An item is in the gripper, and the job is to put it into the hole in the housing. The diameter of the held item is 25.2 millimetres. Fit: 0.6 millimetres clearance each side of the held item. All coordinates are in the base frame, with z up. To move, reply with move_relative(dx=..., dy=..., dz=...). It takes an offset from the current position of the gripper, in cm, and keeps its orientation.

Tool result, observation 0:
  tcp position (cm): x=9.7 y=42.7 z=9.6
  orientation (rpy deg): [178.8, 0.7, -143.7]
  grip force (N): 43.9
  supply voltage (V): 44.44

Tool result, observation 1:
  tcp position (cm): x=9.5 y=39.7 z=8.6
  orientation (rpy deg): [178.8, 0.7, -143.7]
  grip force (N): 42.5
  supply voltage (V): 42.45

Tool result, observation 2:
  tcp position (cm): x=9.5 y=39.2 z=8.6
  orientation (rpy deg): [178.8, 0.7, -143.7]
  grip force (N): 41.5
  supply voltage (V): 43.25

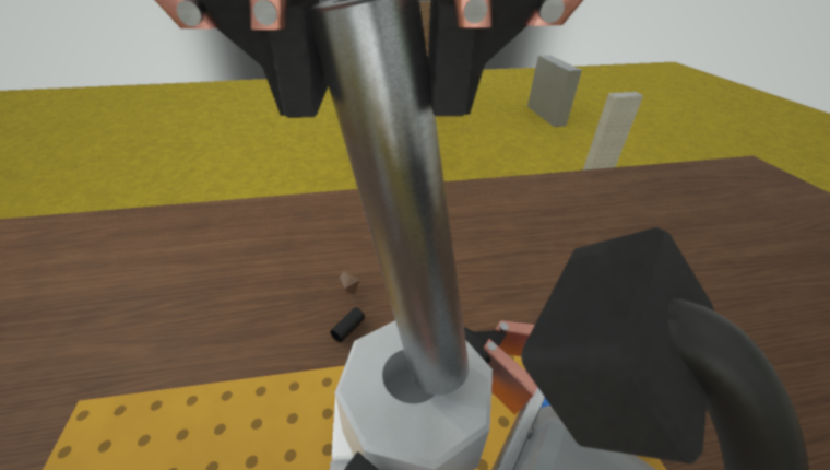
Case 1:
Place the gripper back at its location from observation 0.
move_relative(dx=0.2, dy=3.5, dz=1.0)
